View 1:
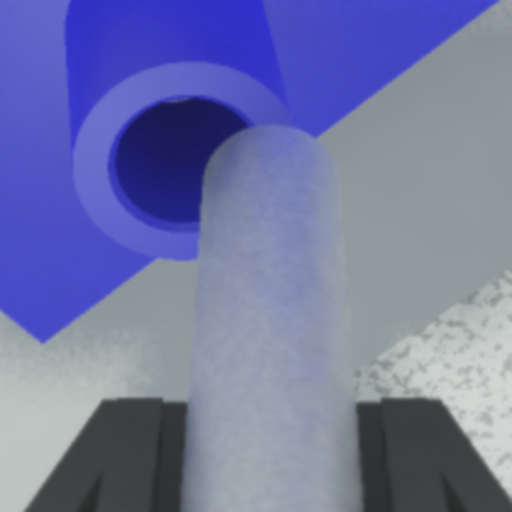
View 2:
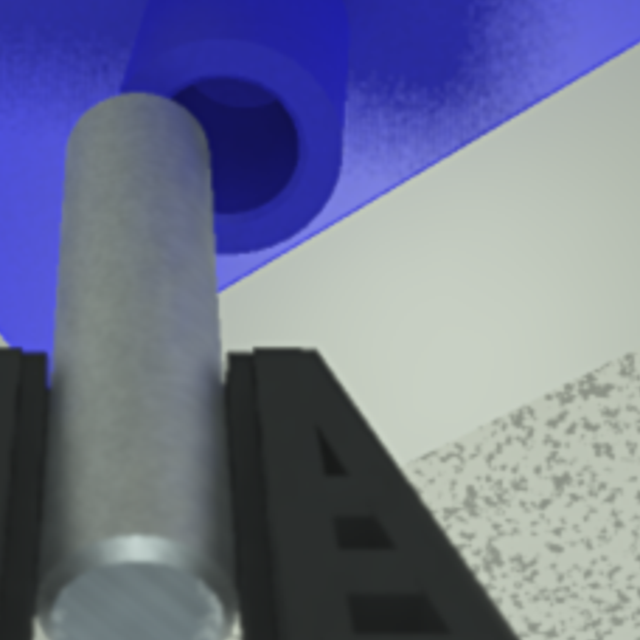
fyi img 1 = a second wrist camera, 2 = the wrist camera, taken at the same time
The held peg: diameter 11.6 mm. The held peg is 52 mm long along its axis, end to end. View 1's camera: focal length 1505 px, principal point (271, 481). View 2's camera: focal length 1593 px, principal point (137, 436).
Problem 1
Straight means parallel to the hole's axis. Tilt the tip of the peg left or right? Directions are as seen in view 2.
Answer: Right
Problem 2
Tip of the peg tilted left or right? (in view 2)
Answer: Left
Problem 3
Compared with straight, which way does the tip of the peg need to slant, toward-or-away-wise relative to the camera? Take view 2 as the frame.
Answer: Away from the camera
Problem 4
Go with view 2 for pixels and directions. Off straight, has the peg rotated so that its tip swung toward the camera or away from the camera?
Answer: Toward the camera
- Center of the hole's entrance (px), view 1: (187, 166)
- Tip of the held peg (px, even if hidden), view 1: (271, 182)
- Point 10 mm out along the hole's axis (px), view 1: (198, 233)
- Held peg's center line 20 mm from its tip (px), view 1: (271, 315)
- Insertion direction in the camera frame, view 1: [-0.13, -0.69, 0.71]
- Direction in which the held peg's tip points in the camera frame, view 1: [0.00, -0.65, 0.76]
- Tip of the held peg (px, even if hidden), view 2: (137, 151)
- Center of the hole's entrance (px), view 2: (224, 151)
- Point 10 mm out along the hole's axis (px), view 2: (213, 210)
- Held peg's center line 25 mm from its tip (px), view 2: (137, 338)
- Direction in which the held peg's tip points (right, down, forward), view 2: [0.00, -0.65, 0.76]
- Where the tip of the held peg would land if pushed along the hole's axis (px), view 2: (140, 139)
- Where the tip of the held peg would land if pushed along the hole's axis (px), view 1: (268, 167)
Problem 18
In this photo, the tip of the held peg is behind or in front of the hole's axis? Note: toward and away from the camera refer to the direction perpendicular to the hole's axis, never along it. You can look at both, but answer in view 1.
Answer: Behind
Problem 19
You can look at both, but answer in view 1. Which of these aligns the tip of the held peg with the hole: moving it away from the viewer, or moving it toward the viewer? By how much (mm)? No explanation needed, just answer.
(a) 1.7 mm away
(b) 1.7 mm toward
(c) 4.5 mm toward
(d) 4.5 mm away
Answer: b
